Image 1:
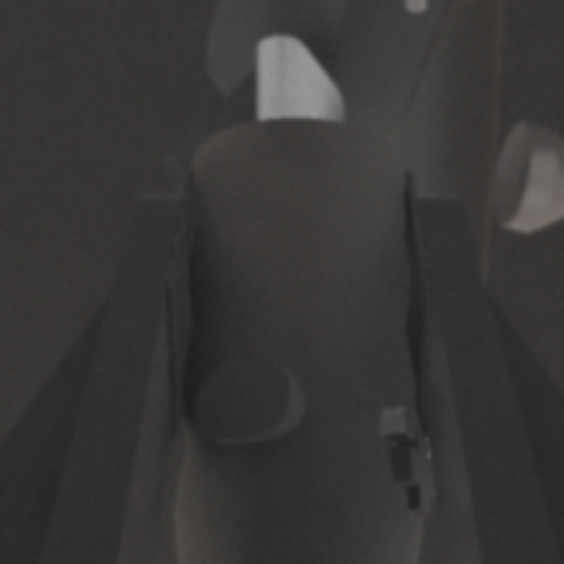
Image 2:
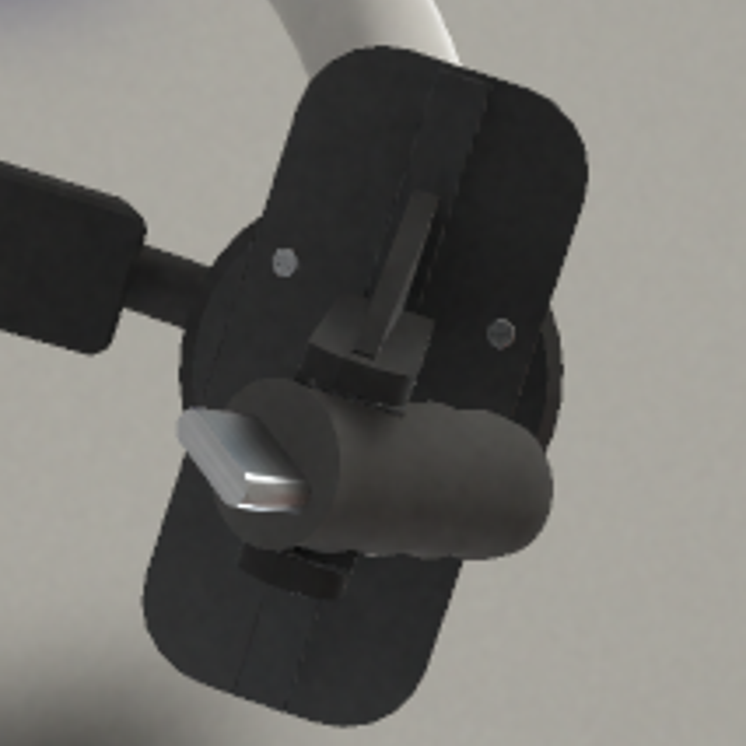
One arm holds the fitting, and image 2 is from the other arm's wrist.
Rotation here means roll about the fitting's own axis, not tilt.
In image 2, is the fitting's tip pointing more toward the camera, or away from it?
Toward
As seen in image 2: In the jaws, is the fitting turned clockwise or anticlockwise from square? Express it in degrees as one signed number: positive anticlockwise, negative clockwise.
-22.7
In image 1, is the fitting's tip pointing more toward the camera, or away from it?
Away
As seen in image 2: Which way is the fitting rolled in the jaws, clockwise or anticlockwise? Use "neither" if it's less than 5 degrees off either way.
Clockwise
